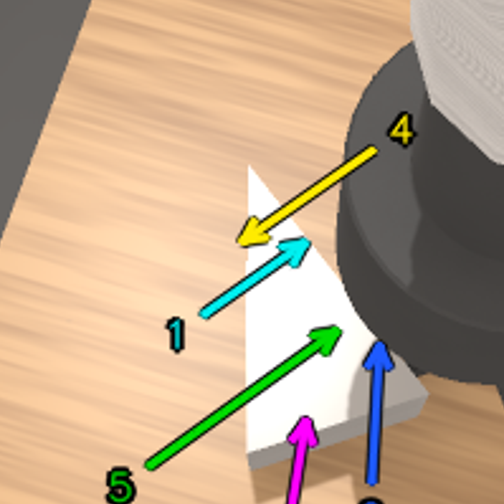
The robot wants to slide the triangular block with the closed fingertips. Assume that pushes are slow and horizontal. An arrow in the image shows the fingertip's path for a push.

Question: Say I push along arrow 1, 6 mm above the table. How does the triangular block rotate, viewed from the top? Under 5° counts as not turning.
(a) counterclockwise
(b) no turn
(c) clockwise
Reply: c
